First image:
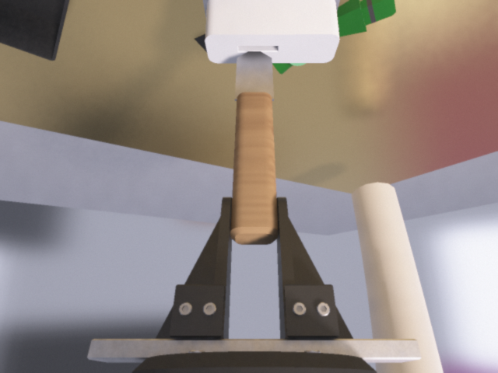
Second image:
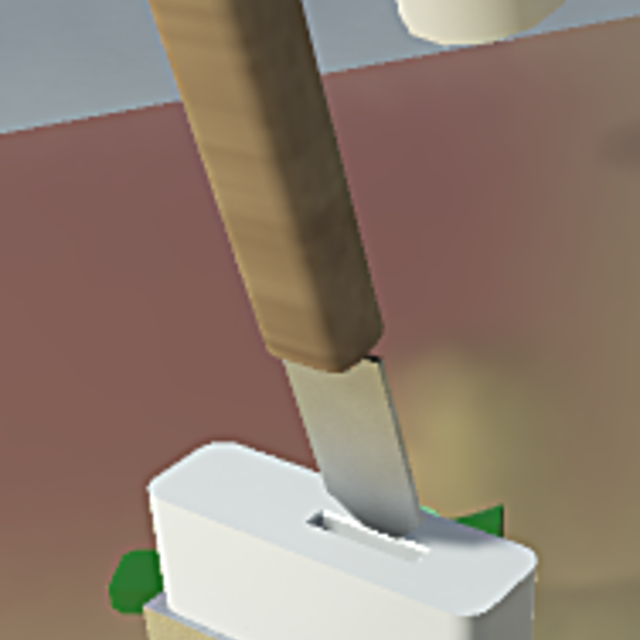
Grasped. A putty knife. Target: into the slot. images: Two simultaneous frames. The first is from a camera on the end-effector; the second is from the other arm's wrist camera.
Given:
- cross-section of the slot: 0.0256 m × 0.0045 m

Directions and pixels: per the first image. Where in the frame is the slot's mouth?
[257, 49]
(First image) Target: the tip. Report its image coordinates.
[254, 51]
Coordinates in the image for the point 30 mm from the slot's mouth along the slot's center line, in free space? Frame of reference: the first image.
[258, 88]
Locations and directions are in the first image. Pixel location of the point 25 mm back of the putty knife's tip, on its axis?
[254, 75]
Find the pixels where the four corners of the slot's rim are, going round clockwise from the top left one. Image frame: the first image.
[238, 46], [277, 46], [277, 51], [238, 51]
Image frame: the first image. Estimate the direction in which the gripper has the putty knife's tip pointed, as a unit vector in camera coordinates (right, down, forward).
[0.00, -0.82, 0.57]
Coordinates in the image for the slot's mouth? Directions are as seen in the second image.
[366, 535]
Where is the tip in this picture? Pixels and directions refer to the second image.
[382, 532]
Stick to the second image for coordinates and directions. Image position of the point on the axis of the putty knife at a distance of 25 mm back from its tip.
[355, 441]
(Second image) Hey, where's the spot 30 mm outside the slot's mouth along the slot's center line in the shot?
[359, 398]
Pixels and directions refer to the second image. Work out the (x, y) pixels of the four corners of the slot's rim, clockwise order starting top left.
[309, 521], [322, 511], [426, 549], [412, 560]
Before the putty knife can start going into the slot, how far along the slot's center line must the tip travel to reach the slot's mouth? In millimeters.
0.2 mm
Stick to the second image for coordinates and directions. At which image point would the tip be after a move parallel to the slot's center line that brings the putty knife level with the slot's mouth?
[382, 533]
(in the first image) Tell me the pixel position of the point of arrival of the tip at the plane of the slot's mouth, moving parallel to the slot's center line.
[254, 51]
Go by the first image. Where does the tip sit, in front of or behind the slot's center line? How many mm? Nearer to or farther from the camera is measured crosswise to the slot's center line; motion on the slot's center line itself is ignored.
2.2 mm behind
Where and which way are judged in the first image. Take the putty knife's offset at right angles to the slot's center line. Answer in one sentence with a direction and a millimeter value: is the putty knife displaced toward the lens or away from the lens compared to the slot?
It is displaced 2.2 mm away from the lens.
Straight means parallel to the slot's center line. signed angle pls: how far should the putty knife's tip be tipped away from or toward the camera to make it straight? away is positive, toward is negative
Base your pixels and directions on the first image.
-17°
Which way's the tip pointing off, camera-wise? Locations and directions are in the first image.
Away from the camera.
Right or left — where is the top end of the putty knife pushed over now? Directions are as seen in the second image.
It is pushed over to the left.
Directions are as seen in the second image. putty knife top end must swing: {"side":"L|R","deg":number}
{"side":"R","deg":10}
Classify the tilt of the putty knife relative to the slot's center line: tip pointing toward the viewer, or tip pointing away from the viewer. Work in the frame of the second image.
away
